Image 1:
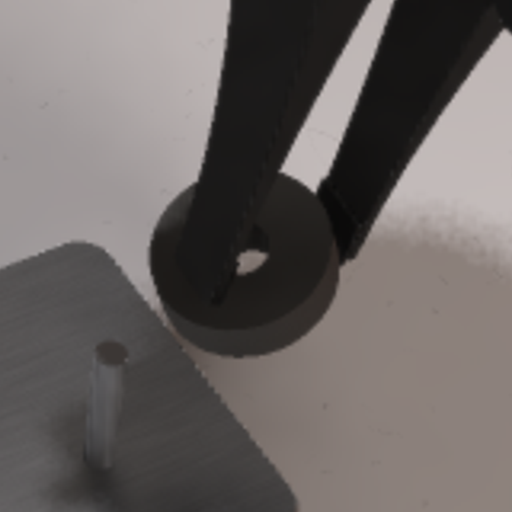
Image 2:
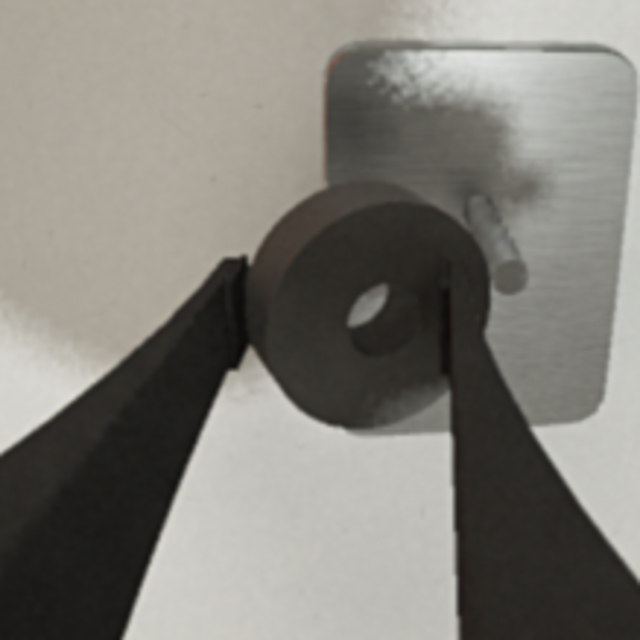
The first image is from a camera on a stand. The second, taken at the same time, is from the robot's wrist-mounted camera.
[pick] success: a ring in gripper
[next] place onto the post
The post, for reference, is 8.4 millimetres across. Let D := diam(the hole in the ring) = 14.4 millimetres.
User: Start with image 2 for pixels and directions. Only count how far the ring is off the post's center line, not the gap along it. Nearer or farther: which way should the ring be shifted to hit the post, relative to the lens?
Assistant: Farther
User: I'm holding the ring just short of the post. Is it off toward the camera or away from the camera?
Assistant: It's off toward the camera.
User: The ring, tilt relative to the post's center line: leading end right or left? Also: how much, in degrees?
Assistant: left, 20 deg
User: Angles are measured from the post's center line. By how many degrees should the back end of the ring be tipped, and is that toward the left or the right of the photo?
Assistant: 20°, toward the left.
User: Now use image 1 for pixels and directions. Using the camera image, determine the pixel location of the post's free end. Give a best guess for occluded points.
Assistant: (111, 353)
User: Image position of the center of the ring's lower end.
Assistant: (249, 277)
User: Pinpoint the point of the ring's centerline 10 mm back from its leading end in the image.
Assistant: (242, 256)
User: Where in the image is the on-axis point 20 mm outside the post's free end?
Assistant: (117, 299)
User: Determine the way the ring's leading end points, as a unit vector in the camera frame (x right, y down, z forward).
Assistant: [0.21, 0.36, 0.91]
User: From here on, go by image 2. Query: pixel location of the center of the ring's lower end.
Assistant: (353, 292)
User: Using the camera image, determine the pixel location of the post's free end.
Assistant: (510, 277)
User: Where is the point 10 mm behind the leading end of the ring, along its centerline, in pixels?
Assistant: (375, 312)
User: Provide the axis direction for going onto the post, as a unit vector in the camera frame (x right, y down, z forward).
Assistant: [-0.20, -0.37, 0.91]
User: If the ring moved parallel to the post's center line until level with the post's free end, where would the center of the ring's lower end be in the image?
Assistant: (350, 256)
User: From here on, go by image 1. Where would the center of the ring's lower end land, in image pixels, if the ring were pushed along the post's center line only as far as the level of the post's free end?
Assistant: (241, 322)
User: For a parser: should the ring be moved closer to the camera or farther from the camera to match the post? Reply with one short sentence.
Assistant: It should be moved closer to the camera.
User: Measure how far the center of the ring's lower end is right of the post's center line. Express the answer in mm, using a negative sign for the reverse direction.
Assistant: 31
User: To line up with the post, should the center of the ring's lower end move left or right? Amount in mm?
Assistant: left, 31 mm
